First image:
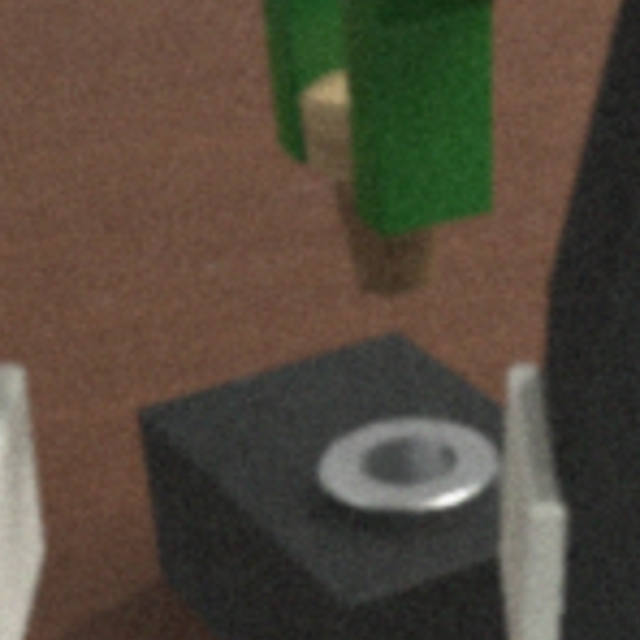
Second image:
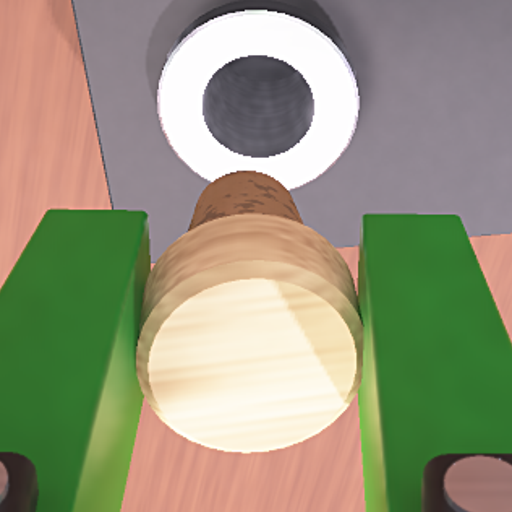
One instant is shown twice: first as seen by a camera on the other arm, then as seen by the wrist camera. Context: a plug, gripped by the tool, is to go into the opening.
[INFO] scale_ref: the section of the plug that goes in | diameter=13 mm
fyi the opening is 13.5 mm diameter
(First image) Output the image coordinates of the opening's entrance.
(408, 460)

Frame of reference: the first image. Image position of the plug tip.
(397, 281)

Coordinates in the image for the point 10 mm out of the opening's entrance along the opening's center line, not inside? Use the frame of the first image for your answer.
(403, 393)

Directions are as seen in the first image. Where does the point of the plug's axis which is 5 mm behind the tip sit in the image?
(393, 242)

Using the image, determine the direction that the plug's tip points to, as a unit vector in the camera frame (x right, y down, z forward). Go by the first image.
[0.12, 0.84, 0.54]

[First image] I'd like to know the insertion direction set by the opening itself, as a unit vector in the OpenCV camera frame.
[0.07, 0.81, 0.59]

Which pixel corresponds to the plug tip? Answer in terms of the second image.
(245, 215)

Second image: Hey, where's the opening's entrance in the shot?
(258, 107)

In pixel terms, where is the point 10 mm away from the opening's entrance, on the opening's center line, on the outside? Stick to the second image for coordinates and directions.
(254, 144)

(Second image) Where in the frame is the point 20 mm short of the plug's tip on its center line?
(251, 332)

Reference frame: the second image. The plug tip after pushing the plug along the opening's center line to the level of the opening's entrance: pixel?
(256, 106)

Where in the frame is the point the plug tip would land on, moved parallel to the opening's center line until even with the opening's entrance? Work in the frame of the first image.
(408, 461)

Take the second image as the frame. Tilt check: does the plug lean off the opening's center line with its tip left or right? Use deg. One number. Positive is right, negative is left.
-4

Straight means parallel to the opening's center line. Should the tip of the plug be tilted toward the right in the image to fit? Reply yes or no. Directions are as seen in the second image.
yes

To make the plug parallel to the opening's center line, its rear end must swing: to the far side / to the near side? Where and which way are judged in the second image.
Far side
